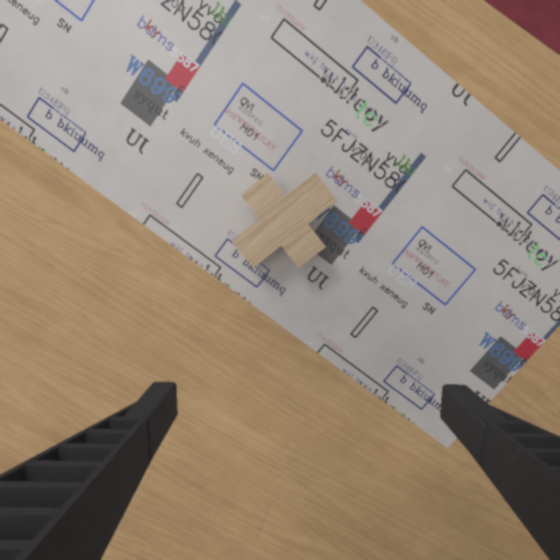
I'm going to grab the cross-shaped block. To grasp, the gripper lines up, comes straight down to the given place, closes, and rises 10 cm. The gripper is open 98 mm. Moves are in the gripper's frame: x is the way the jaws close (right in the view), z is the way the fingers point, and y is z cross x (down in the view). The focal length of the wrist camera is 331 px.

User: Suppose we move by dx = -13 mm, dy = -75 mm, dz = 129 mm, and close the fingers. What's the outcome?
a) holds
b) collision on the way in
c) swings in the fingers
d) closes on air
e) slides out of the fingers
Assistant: a
